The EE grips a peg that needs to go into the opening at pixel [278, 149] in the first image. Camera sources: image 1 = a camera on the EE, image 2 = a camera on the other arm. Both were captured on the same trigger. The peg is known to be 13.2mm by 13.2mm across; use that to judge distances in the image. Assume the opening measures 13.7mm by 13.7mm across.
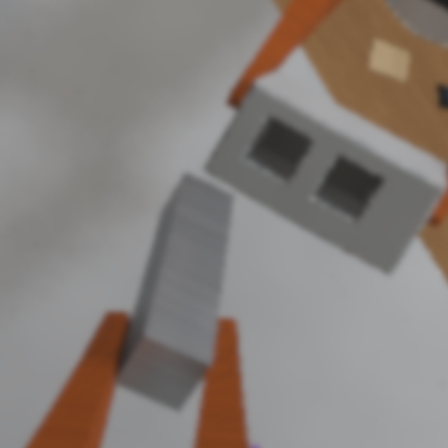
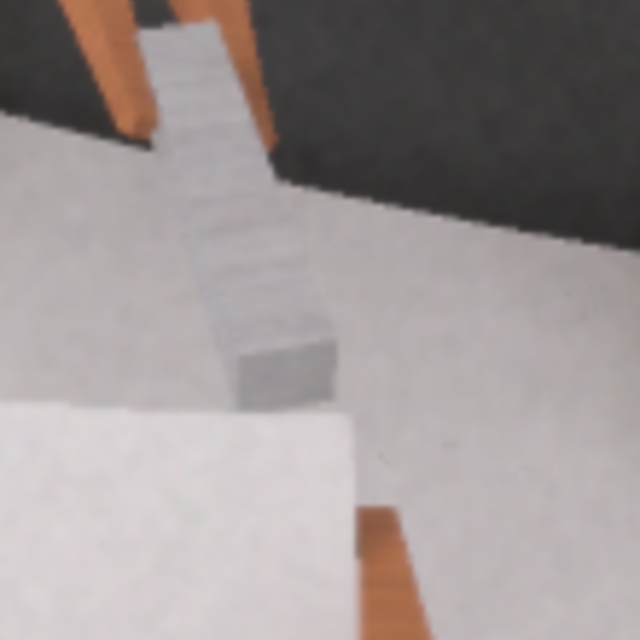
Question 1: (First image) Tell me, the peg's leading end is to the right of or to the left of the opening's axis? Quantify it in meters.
Left, 0.0162 m
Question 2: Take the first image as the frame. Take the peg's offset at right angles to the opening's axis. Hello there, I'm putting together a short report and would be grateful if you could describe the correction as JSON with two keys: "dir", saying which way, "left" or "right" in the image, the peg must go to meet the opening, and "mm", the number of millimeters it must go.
{"dir": "right", "mm": 16.2}
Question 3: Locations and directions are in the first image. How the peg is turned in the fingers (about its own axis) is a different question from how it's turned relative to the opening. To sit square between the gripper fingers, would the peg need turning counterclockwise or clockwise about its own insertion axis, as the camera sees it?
Counterclockwise
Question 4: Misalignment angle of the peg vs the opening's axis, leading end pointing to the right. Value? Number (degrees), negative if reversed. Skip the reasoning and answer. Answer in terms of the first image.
-8
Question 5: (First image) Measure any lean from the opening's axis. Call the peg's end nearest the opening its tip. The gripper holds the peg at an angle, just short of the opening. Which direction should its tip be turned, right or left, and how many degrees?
Right, 8 degrees
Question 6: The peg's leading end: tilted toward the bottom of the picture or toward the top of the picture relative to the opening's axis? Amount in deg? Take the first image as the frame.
Up, 15 degrees
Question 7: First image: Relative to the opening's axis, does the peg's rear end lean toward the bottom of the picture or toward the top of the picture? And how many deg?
Down, 15 degrees
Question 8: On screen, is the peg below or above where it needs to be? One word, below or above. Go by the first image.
below
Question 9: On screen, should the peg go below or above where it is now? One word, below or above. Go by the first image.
above
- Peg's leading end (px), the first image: x=197, y=203
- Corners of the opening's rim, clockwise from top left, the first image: x=268, y=114, x=313, y=140, x=287, y=183, x=242, y=157
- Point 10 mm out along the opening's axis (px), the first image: x=271, y=155
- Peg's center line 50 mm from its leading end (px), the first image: x=174, y=313
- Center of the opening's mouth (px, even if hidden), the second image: x=219, y=459
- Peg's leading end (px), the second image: x=287, y=379
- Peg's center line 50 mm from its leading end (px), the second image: x=204, y=141
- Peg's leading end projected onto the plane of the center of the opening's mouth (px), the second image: x=288, y=523
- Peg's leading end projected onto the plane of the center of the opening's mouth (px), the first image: x=217, y=186
